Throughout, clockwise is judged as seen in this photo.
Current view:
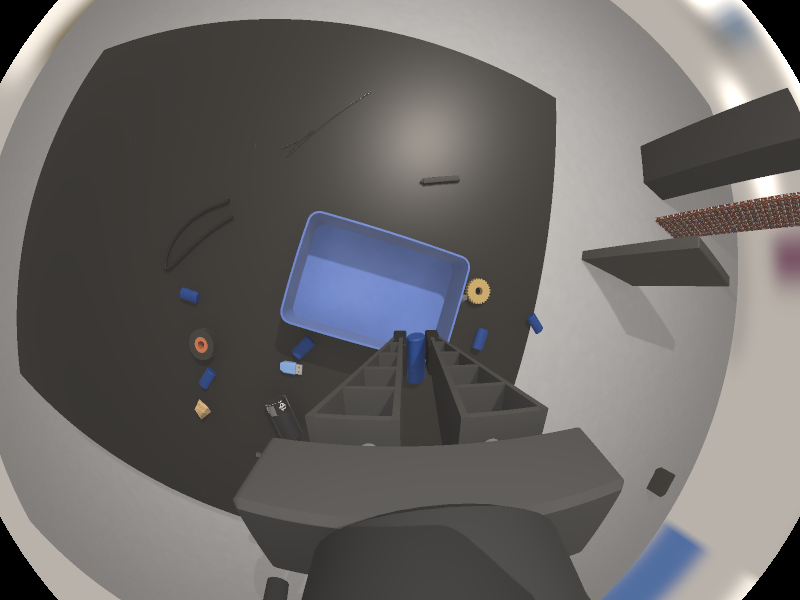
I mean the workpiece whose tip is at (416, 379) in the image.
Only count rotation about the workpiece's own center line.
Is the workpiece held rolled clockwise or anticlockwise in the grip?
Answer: Clockwise

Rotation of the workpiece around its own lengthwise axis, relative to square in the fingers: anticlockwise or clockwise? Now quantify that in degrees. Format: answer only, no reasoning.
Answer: Clockwise, 19.0°
